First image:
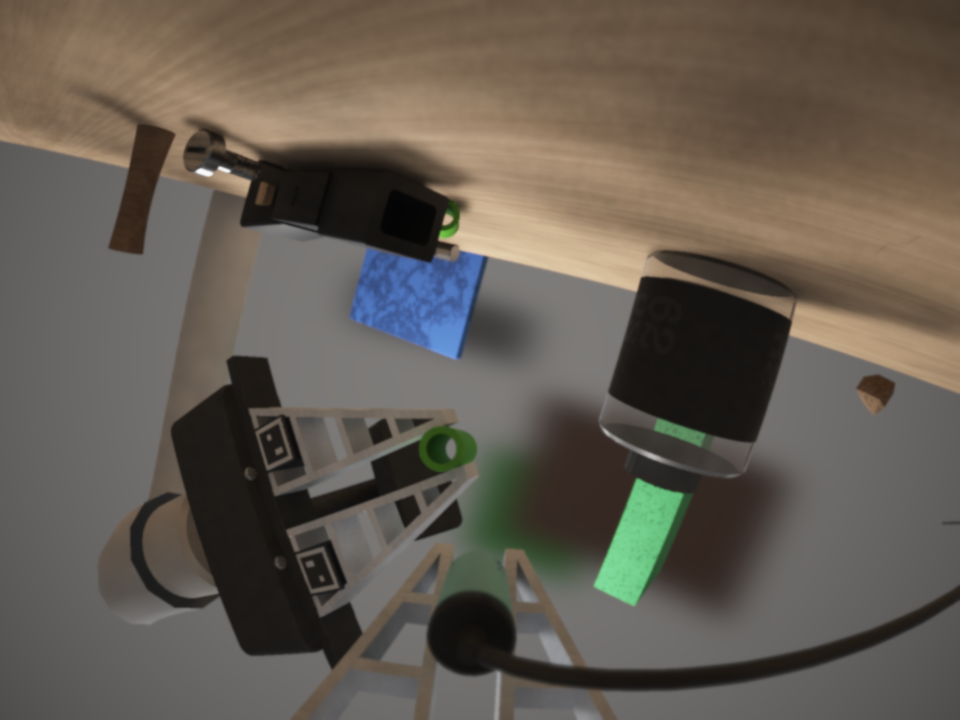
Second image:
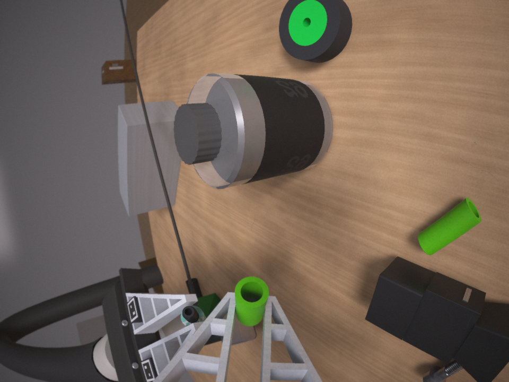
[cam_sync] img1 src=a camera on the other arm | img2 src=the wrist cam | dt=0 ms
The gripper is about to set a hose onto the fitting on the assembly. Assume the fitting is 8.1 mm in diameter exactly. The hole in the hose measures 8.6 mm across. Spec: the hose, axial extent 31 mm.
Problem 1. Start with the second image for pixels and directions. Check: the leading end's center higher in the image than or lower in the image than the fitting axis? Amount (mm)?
lower, 1.6 mm
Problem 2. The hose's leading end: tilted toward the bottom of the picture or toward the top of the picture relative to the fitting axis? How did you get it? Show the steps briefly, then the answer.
Leading end at (249,313)
30 mm back along its center line: (251,292)
If it were straight, that would be at (254,299)
The difference has a component of 6.8 px toward the top of the picture
At about 2.49 px/mm, that's 6.8 / 2.49 = 2.7 mm
Its tail end leans asin(2.7 / 30) = 5° that way, so its leading end points toward the bottom of the picture
Answer: down
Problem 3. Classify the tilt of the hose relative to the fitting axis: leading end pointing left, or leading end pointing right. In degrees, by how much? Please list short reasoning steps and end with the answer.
Leading end at (249,313)
30 mm back along its center line: (251,292)
If it were straight, that would be at (254,299)
The difference has a component of 2.6 px left
At about 2.63 px/mm, that's 2.6 / 2.63 = 1.0 mm
Its tail end leans asin(1.0 / 30) = 2° that way, so its leading end points right
Answer: right, 2°
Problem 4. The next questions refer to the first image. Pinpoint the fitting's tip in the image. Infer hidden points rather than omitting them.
(477,564)
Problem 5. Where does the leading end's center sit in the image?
(441,448)
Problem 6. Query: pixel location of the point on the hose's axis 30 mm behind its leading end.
(457,448)
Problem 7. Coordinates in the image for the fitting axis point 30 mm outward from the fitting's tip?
(479,542)
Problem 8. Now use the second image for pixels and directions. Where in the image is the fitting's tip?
(188,311)
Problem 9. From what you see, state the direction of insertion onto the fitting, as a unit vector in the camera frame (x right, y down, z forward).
[-0.07, 0.60, 0.79]
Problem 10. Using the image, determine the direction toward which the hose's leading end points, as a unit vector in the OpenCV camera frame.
[-0.04, 0.68, 0.74]
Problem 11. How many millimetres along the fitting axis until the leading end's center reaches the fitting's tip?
12.5 mm
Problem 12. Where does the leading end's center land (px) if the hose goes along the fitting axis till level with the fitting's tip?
(248,317)
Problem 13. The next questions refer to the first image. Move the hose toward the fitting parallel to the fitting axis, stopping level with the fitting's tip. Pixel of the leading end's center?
(436,449)
